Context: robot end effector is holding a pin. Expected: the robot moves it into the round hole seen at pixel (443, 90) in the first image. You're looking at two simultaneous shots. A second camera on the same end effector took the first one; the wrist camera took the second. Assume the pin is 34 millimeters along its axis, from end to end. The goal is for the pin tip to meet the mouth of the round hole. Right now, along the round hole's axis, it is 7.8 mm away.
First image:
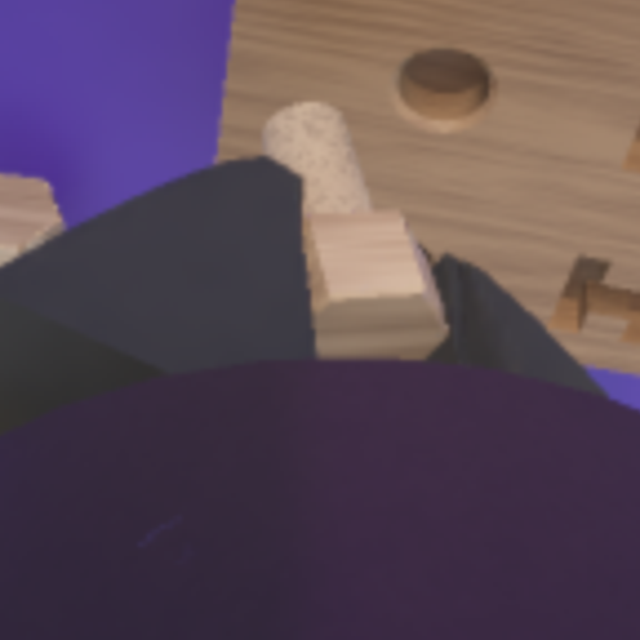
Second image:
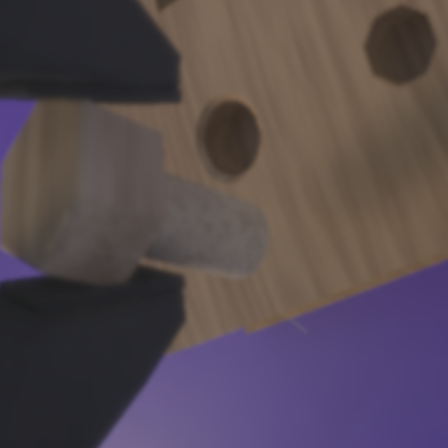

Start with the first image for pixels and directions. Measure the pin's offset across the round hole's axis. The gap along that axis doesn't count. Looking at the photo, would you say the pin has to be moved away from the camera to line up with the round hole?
No

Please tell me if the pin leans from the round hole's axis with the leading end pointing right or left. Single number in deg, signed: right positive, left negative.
-18

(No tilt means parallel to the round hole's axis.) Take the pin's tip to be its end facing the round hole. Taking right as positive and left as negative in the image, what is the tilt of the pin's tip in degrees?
-18°

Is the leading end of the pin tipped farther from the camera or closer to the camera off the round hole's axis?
closer
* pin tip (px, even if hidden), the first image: (302, 127)
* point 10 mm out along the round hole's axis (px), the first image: (439, 142)
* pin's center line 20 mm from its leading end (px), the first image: (336, 249)
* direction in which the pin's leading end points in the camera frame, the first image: [-0.20, -0.74, 0.64]
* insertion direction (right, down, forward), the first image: [0.11, -0.71, 0.70]
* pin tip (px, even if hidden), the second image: (246, 241)
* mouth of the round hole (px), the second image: (227, 138)
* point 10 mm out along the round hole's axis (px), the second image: (182, 138)
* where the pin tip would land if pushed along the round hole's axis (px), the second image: (279, 234)
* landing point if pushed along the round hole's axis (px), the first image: (309, 88)

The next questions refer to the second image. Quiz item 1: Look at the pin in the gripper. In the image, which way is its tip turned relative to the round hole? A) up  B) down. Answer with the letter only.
B

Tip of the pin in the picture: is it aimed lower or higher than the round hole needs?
lower

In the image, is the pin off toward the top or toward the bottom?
Bottom

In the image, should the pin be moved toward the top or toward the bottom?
Top
